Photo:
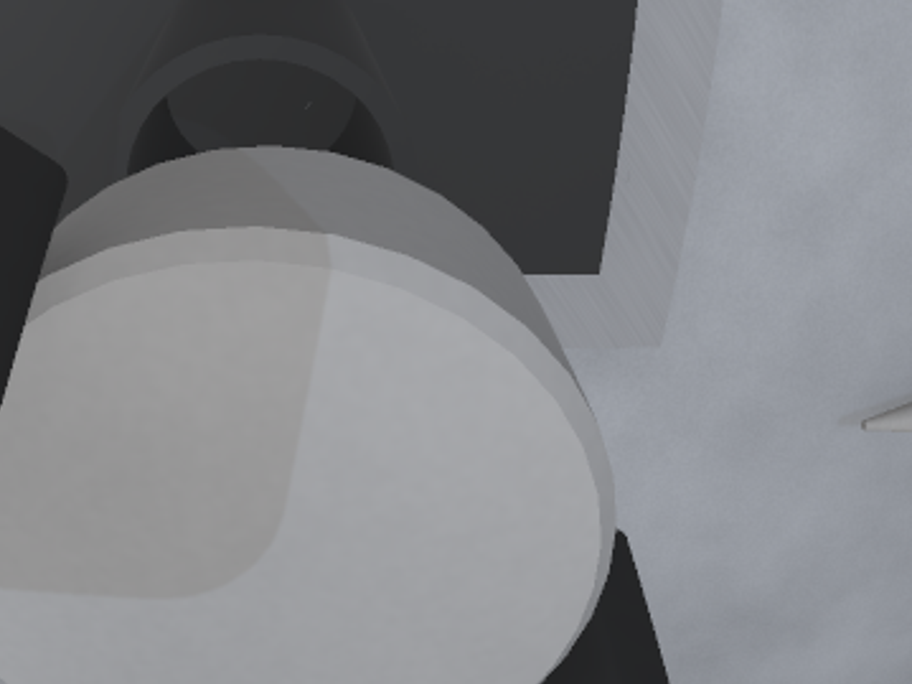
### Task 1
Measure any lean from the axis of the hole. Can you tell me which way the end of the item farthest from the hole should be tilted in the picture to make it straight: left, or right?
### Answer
Right
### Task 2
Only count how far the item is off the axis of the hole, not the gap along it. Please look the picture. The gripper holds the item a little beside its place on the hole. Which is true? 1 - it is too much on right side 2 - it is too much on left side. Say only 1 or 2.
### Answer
1
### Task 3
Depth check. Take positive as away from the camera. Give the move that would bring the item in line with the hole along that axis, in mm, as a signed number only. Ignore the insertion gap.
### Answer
-2.6
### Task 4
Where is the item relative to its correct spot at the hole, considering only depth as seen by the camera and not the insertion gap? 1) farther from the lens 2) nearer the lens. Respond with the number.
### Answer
1
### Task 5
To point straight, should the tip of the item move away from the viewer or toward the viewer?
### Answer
toward
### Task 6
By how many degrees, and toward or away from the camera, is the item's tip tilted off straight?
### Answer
4 degrees, away from the camera.
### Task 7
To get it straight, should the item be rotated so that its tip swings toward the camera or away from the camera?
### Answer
Toward the camera
